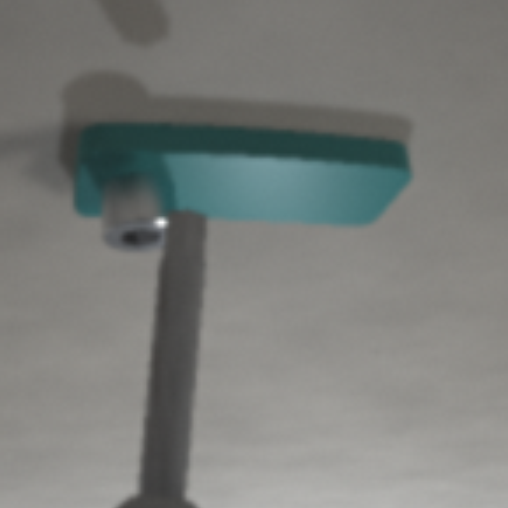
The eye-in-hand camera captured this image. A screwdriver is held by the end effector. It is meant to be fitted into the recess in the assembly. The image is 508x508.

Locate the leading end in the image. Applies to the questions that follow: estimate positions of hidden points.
(186, 216)
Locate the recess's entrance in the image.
(140, 237)
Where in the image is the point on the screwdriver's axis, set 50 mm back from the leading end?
(164, 461)
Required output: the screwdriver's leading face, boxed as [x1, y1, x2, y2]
[169, 209, 204, 223]
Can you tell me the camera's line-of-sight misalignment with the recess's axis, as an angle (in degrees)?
64.5°
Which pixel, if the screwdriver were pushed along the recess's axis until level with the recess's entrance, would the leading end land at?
(185, 204)
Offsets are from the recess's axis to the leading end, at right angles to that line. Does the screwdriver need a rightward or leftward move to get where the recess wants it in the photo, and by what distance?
Leftward, 10 mm
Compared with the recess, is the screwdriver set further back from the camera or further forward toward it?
Further forward
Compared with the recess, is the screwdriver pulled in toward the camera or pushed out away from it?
Pulled in
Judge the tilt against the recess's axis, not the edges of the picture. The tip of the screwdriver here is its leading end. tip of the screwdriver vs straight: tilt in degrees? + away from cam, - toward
-4.0°
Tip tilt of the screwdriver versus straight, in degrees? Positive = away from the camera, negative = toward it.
-4.0°
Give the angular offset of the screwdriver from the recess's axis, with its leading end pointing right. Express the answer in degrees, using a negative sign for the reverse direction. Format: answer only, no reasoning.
8.6
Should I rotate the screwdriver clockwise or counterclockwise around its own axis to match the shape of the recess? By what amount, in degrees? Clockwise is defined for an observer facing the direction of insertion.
Can't tell exactly from this view: probably between 33.0° clockwise and 3.0° counterclockwise. A closer look or another angle would help.
